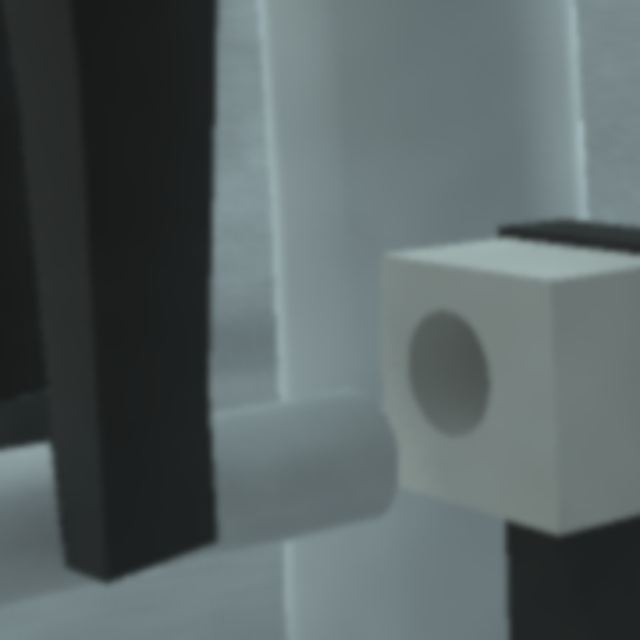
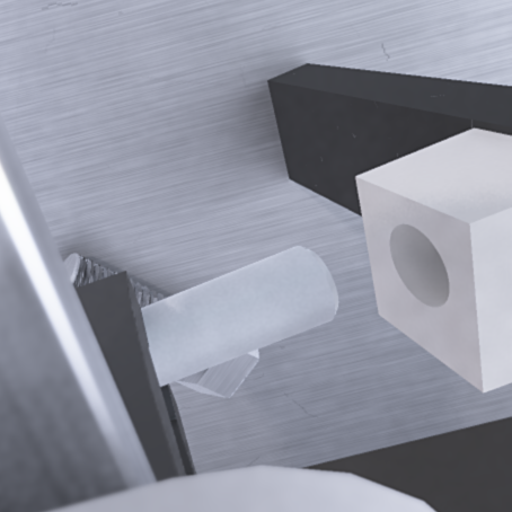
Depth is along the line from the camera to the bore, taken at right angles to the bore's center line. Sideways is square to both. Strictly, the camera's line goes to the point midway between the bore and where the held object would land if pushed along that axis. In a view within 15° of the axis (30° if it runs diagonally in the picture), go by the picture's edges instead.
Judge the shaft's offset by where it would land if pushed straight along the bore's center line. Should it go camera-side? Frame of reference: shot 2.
Yes.
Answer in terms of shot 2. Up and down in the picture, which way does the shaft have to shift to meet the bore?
Down
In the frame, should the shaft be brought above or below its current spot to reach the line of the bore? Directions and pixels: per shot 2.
Below
